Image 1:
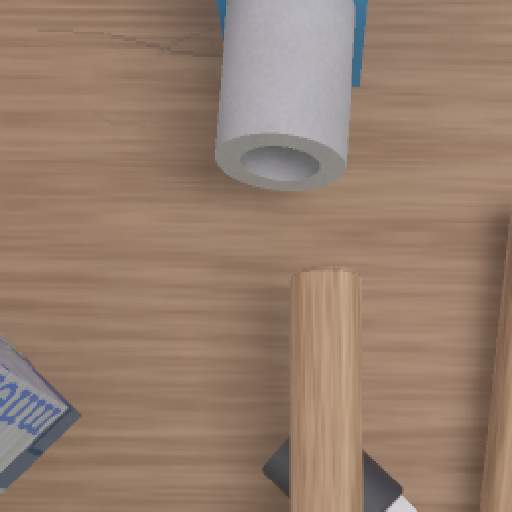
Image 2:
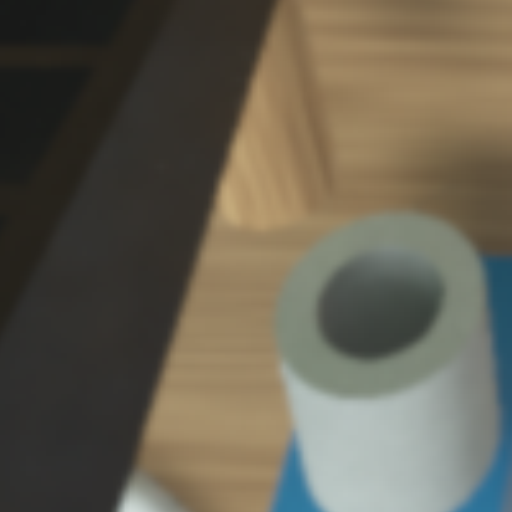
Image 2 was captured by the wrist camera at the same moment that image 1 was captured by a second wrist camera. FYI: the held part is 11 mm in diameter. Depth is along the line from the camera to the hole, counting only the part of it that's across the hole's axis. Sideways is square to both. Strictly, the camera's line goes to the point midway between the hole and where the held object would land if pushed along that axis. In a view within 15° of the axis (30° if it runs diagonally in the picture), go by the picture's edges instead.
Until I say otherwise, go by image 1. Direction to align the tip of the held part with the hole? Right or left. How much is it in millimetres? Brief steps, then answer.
Tip at (326, 273), hole at (280, 164)
Gap along the axis ≈ 16.5 mm
Pushed straight in, it lands at (333, 170)
Its miss has a component of 52.9 px right
Scale that way ≈ 6.46 px/mm
Offset = 52.9 / 6.46 = 8.2 mm
So: left, 8.2 mm
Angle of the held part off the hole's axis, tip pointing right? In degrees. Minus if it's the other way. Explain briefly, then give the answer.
Tip at (326, 273)
30 mm back along its center line: (326, 468)
If it were straight, that would be at (313, 467)
The difference has a component of 13.1 px right
At about 6.65 px/mm, that's 13.1 / 6.65 = 2.0 mm
Its rear end leans asin(2.0 / 30) = 4° that way, so its tip points left
So: -4
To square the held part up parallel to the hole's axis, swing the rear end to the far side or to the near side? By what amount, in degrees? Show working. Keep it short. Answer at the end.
If it were straight, the held part would be seen about 72° from end-on
It's seen about 75° from end-on
Its rear end leans 75 - 72 = 3° to the far side, so its tip points to the near side
So: near side, 3°
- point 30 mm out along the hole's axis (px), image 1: (266, 354)
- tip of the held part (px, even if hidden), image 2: (280, 186)
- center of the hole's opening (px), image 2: (380, 301)
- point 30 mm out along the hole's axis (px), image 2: (348, 110)
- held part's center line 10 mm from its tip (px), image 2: (261, 115)
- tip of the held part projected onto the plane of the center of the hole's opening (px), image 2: (301, 287)
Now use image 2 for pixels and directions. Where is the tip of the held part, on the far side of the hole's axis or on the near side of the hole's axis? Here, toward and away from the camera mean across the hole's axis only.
far side
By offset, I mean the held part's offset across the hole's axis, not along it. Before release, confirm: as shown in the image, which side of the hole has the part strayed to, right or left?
Left
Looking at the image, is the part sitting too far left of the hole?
Yes
